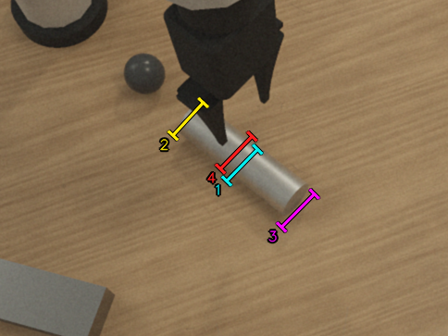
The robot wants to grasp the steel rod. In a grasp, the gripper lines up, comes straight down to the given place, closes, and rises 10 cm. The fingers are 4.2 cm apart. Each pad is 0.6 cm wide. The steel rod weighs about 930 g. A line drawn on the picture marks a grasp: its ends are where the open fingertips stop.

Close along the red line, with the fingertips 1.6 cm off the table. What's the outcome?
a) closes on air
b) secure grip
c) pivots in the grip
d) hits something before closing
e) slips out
b
